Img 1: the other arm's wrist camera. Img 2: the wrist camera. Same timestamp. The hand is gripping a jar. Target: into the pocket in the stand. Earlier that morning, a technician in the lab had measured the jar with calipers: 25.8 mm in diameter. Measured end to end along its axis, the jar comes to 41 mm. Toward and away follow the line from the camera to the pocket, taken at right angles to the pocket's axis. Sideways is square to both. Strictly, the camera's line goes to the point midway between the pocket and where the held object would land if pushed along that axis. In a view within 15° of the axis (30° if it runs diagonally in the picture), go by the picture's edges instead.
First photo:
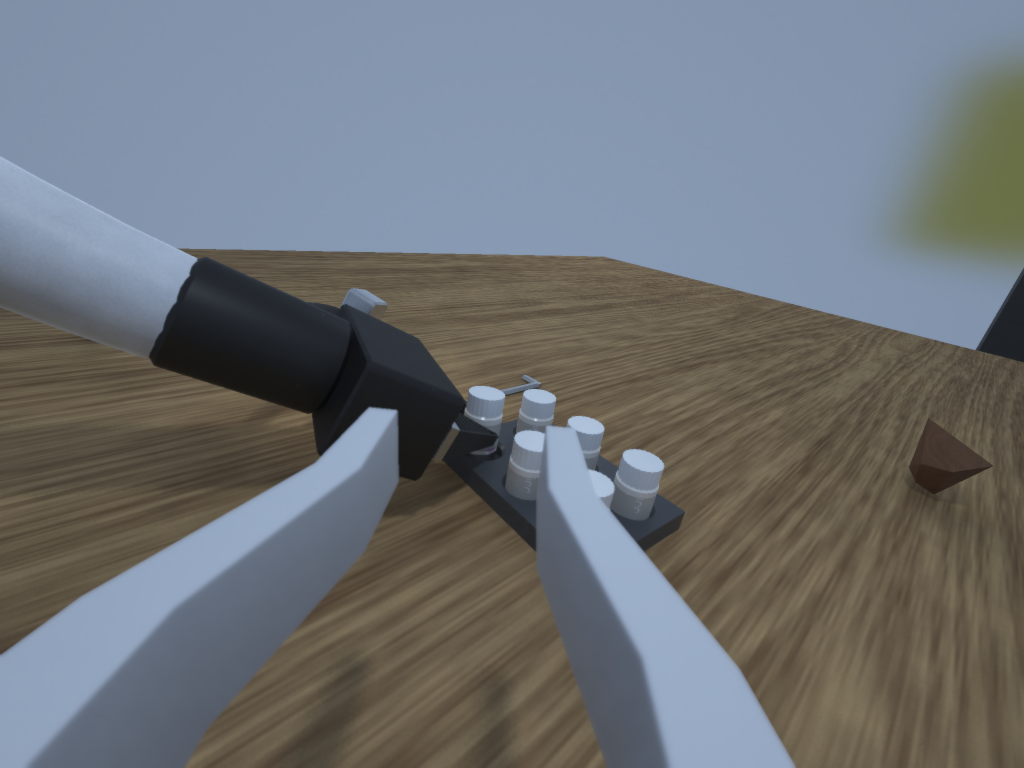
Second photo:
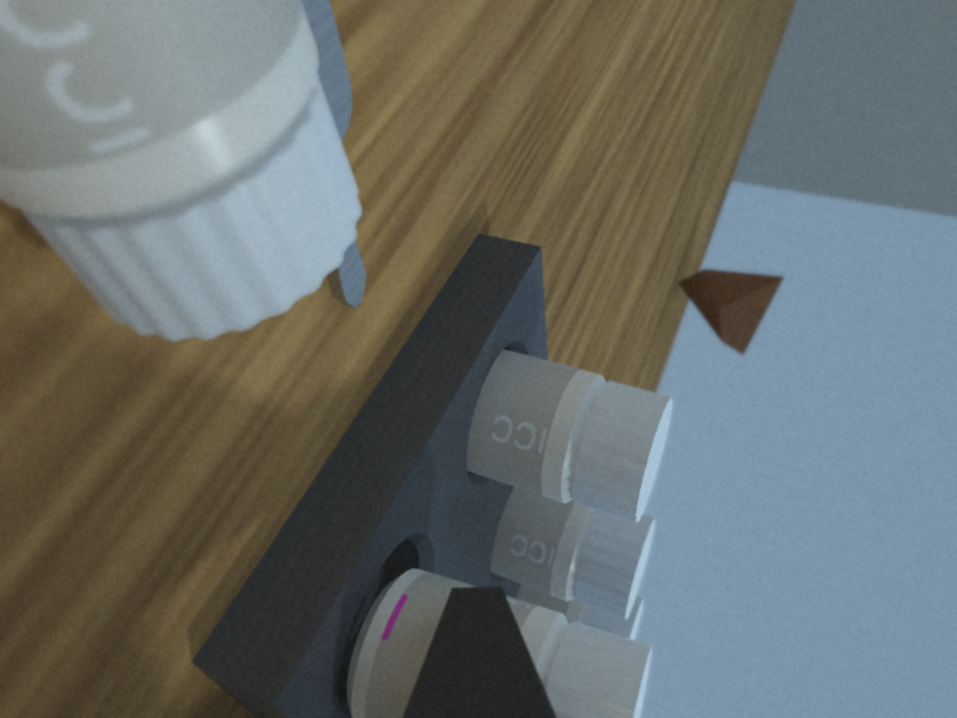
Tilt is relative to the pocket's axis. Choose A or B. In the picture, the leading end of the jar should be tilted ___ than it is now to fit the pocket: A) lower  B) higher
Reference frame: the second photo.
B
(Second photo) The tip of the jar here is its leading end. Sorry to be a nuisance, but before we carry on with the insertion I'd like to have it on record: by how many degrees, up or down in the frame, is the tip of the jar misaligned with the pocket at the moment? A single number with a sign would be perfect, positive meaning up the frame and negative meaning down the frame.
-4°
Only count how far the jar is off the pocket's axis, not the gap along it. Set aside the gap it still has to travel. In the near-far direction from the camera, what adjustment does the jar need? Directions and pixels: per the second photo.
Move it farther from the camera.
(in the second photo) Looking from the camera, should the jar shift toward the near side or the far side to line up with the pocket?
Far side
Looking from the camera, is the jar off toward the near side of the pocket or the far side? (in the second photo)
Near side
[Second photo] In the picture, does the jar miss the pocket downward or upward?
It misses downward in the picture.
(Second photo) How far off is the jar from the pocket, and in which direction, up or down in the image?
3.6 mm down
